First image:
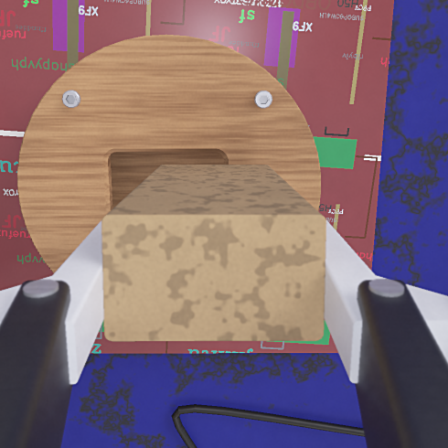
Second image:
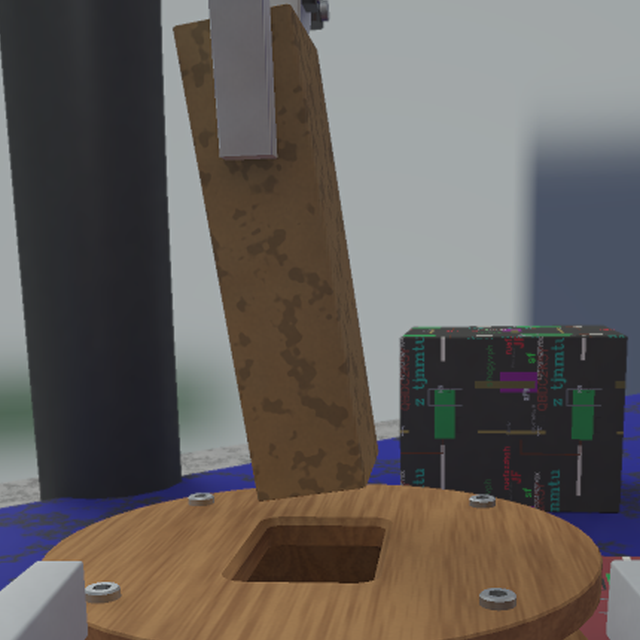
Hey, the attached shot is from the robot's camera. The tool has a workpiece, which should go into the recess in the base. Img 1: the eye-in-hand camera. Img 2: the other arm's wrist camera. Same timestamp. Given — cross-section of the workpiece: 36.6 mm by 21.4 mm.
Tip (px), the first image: (214, 196)
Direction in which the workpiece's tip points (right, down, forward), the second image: [0.15, 0.97, 0.20]
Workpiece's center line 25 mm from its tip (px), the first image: (214, 210)
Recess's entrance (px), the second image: (314, 545)
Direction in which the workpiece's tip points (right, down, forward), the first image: [-0.01, -0.11, 0.99]
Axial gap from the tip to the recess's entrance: 11 mm
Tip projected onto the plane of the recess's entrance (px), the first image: (214, 187)
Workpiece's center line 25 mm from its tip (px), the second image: (303, 356)
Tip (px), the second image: (323, 474)
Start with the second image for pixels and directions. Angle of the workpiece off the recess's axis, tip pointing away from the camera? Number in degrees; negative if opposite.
-1.1
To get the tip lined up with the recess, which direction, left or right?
Left
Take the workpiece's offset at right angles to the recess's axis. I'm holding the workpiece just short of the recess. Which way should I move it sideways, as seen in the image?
Left.
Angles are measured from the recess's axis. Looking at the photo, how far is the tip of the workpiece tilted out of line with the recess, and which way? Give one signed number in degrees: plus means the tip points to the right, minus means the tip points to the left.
7.8°
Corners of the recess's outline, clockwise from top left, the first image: (106, 152), (224, 152), (223, 222), (110, 222)
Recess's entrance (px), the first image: (166, 188)
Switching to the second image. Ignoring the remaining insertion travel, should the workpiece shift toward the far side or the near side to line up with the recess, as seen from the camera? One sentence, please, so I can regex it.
It should shift toward the near side.
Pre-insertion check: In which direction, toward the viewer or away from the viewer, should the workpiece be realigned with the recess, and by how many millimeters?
Toward the viewer, 17 mm
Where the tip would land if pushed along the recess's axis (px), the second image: (324, 522)
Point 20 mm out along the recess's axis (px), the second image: (311, 445)
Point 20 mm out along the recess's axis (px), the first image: (160, 205)
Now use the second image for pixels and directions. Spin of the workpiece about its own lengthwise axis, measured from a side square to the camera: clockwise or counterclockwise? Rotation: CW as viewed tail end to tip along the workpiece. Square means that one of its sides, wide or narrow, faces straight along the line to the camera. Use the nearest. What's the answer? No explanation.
Clockwise
